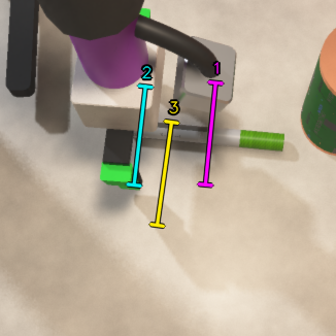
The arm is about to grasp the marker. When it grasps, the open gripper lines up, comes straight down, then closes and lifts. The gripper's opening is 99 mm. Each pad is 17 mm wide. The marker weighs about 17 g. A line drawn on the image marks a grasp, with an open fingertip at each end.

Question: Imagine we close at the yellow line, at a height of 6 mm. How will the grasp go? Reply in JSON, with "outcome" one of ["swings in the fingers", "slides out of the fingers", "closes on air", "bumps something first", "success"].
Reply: {"outcome": "success"}
